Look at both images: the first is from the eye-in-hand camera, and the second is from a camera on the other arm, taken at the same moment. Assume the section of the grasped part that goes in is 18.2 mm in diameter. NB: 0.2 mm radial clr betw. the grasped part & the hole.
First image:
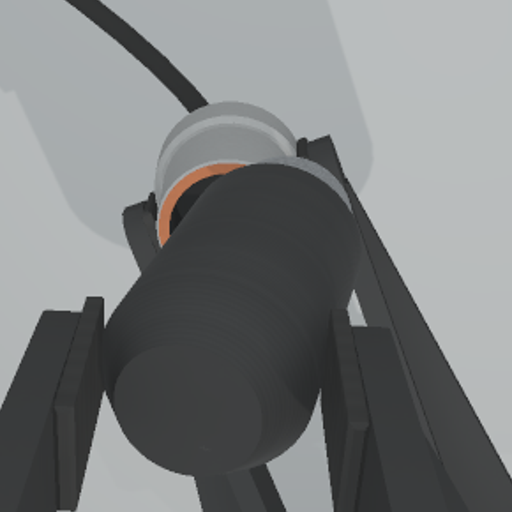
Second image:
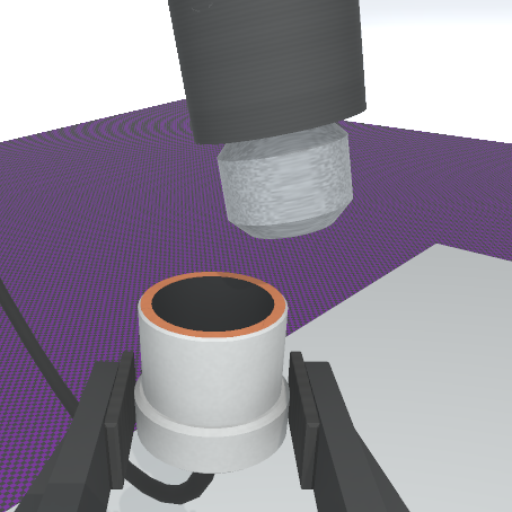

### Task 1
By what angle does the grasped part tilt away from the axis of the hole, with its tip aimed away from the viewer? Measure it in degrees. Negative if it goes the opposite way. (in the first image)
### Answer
3
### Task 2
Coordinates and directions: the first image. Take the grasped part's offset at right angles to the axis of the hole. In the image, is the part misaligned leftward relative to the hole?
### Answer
No
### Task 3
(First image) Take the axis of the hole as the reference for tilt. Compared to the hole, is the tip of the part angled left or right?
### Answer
Right.
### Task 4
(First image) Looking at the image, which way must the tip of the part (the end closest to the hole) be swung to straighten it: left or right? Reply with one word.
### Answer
left
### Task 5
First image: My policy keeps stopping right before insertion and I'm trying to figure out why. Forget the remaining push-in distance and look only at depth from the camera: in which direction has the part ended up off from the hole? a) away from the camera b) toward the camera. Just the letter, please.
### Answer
b
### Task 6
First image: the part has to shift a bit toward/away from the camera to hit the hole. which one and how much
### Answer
away, 7.4 mm
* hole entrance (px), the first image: (228, 229)
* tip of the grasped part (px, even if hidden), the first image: (292, 211)
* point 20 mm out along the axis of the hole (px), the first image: (226, 289)
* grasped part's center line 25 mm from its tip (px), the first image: (254, 283)
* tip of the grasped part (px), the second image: (291, 225)
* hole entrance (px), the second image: (212, 302)
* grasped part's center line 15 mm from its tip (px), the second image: (277, 116)
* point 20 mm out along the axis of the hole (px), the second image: (214, 166)
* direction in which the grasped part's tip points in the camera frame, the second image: [0.19, 0.86, 0.47]
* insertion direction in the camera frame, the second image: [-0.01, 0.81, 0.58]
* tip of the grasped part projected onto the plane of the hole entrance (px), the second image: (286, 291)
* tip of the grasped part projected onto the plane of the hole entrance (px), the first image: (289, 182)
